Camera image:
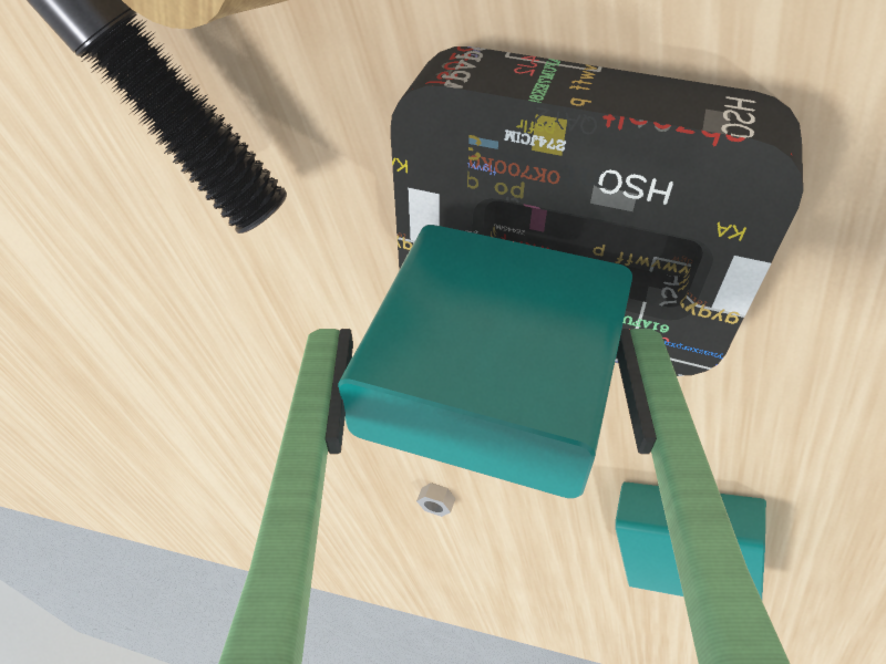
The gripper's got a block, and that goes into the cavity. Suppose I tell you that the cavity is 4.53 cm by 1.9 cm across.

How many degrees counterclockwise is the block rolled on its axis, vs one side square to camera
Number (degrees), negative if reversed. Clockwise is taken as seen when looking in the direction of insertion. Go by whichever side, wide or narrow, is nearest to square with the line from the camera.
10
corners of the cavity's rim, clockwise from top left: (482, 203), (706, 250), (680, 316), (479, 270)
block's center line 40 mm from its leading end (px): (465, 425)
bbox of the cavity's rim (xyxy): [479, 203, 706, 316]
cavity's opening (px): (583, 261)
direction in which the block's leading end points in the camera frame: [0.31, -0.72, 0.62]
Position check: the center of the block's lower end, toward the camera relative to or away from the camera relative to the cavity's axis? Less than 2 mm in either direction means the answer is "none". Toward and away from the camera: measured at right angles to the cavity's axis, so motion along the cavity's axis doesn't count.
away
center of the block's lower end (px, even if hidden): (520, 274)
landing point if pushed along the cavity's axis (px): (527, 256)
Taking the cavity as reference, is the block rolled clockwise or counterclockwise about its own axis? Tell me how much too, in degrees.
0°
